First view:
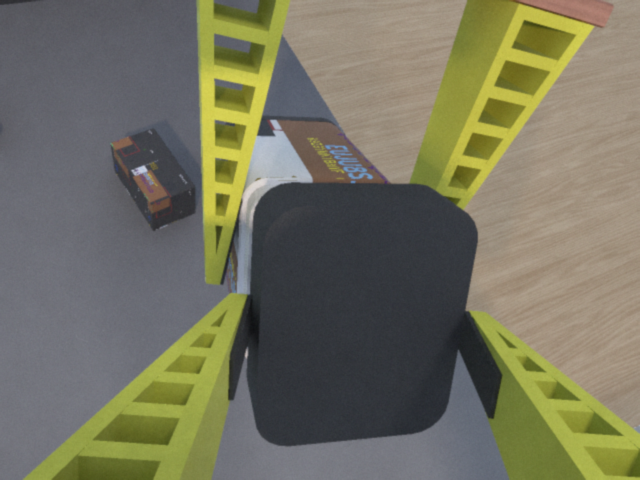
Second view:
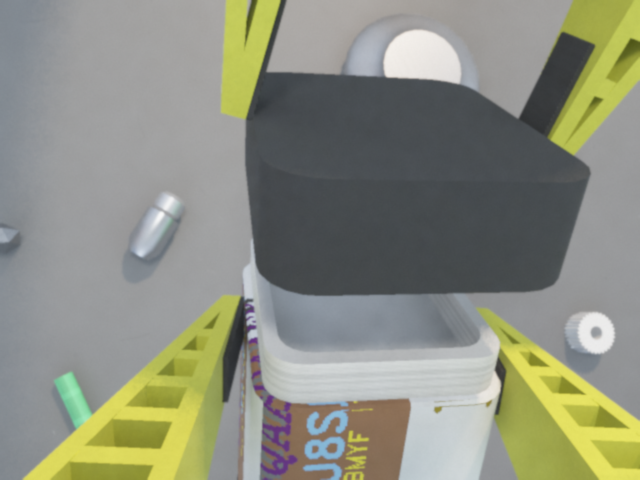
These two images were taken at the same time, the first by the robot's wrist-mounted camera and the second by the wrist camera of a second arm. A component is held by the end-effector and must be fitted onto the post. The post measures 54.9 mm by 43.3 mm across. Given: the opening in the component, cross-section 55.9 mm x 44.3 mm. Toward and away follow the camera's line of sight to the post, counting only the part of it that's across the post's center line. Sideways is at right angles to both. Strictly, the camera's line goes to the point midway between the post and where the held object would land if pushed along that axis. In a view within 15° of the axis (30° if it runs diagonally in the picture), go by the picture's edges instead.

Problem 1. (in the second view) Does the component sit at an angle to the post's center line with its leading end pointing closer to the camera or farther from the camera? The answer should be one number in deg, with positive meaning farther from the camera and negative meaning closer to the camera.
3

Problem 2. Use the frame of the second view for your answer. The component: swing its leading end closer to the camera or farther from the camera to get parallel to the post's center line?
closer

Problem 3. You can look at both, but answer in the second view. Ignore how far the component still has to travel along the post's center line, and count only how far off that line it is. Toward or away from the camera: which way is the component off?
Toward the camera

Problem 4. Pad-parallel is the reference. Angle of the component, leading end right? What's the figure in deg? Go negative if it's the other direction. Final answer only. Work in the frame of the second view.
14

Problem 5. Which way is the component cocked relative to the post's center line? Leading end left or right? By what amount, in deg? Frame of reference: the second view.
1° left

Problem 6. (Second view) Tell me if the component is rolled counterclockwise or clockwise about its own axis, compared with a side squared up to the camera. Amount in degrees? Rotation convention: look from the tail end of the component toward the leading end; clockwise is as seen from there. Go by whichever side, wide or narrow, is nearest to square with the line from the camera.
17° counterclockwise

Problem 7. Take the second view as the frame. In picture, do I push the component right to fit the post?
No

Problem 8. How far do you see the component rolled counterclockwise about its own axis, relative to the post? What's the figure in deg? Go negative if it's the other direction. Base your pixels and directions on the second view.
0

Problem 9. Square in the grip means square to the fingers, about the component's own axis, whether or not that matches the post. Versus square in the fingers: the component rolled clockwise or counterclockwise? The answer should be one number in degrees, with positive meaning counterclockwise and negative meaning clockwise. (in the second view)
0

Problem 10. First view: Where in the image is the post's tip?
(322, 284)

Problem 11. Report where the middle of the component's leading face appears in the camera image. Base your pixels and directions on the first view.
(344, 296)

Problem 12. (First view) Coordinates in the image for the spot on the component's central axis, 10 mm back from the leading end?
(355, 316)

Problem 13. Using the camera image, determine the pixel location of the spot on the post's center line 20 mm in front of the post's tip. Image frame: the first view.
(339, 322)

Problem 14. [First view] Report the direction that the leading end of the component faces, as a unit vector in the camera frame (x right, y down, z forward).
[-0.23, -0.35, 0.91]

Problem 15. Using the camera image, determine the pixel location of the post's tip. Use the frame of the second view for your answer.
(359, 283)

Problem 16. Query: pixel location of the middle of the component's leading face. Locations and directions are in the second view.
(378, 206)

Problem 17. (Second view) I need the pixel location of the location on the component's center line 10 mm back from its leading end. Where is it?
(385, 155)

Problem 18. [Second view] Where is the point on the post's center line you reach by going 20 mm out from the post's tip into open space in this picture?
(369, 194)

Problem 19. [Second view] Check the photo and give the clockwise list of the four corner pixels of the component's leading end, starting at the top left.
(243, 149), (446, 154), (580, 292), (258, 298)

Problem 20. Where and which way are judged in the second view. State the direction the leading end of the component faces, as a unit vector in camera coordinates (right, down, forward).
[-0.08, 0.89, 0.45]

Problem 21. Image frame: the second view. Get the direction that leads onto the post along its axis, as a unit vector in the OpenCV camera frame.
[-0.08, 0.91, 0.40]

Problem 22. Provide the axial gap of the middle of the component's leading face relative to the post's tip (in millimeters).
21

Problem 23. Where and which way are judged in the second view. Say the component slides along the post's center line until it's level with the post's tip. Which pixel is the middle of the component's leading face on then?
(366, 302)

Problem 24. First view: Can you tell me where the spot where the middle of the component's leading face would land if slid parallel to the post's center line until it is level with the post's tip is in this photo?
(326, 259)

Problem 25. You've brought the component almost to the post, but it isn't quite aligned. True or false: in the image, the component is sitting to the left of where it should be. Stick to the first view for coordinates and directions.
False

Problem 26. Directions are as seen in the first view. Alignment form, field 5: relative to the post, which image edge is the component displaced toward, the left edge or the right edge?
Right edge
